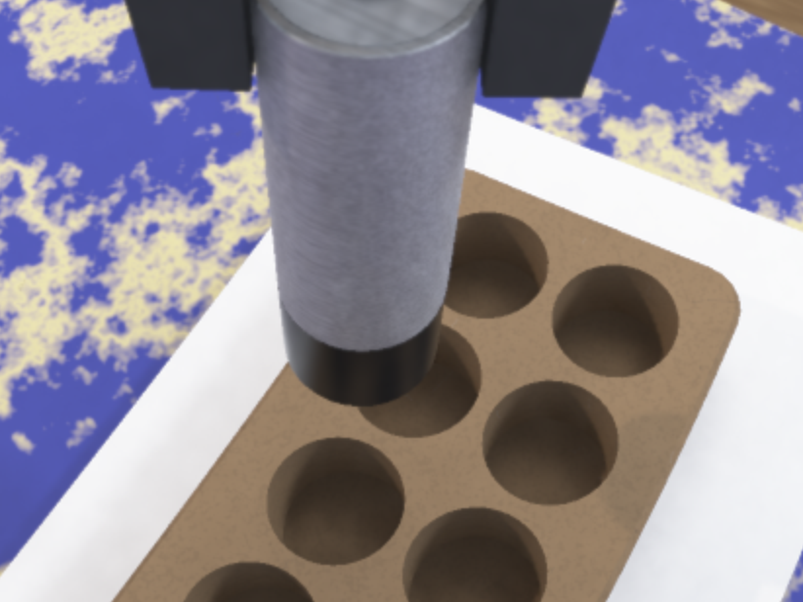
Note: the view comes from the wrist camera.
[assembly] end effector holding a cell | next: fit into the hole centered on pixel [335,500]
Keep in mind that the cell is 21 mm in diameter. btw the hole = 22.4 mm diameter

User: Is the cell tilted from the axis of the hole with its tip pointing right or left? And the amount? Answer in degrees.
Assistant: 5.8° left

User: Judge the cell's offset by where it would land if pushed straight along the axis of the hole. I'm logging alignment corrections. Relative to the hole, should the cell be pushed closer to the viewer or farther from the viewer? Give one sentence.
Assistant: It should be pushed closer to the viewer.

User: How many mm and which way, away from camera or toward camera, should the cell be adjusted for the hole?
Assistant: 9.4 mm toward the camera.
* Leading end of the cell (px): [360, 338]
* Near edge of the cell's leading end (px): [381, 405]
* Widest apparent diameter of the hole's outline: 139 px
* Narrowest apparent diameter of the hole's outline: 127 px
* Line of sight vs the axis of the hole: 19.1°
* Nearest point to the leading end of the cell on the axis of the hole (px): [304, 418]
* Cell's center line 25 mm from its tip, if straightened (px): [340, 244]
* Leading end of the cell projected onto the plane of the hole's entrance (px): [381, 432]
